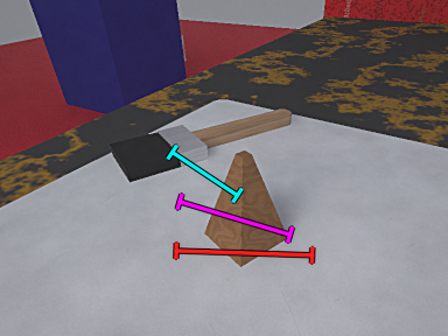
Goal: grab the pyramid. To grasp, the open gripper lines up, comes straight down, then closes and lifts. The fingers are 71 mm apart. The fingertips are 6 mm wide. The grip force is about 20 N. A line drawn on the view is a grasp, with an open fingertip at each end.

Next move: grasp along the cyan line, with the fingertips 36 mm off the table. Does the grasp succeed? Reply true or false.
false
